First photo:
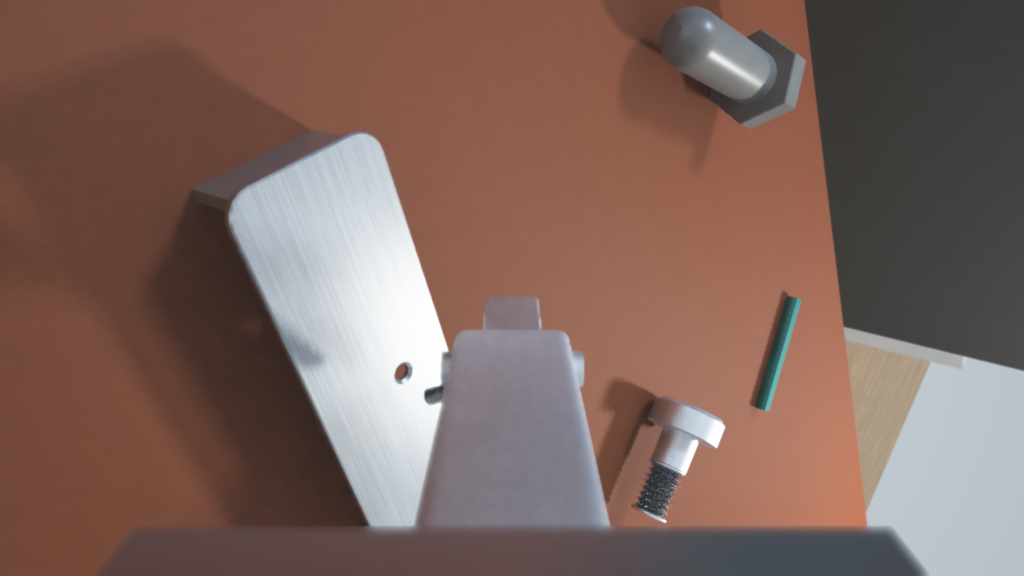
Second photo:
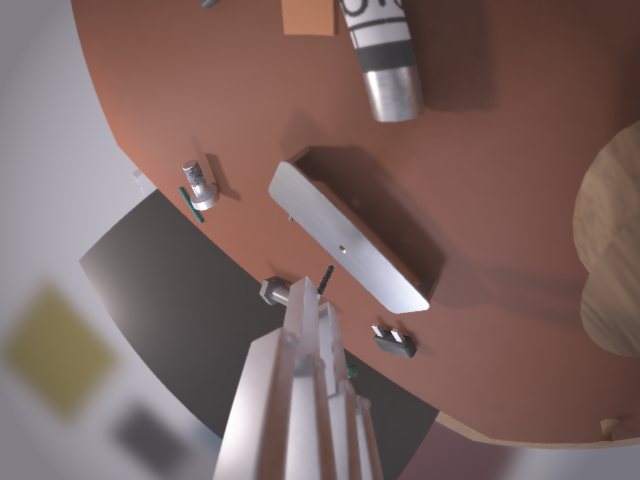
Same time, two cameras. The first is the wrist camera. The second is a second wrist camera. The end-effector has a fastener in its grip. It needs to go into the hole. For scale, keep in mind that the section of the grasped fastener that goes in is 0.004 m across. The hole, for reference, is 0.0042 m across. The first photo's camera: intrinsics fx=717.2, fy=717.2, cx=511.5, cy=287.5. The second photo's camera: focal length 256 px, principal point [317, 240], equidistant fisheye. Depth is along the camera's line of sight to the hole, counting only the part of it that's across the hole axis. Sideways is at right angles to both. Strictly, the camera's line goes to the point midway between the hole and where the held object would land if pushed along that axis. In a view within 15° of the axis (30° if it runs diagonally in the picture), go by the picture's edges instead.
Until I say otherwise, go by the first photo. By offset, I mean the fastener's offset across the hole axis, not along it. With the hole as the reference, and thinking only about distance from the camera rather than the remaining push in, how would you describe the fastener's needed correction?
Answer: Further from the camera
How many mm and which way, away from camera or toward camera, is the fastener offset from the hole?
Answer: 3 mm toward the camera.
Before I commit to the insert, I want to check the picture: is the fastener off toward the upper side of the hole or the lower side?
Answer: It's off toward the lower side in the picture.
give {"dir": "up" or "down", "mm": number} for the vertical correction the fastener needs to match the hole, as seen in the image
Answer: {"dir": "up", "mm": 2}
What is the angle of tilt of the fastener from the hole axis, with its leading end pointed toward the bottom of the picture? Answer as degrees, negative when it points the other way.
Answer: +31
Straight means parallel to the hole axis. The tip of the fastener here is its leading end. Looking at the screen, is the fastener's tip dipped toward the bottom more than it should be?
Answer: Yes
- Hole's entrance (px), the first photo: [403, 373]
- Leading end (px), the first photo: [428, 396]
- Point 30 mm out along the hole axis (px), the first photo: [495, 415]
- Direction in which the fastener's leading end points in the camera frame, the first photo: [-0.83, 0.29, 0.48]
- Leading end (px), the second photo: [332, 265]
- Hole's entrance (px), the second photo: [341, 248]
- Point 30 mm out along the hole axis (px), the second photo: [309, 288]
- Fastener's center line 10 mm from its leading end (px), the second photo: [324, 282]
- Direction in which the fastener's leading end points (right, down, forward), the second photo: [0.43, -0.90, 0.03]
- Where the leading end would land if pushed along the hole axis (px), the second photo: [346, 248]
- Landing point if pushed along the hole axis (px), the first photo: [391, 378]
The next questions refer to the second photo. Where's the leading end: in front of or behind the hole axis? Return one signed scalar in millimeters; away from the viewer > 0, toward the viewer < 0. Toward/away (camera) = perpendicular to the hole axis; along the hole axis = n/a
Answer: -3
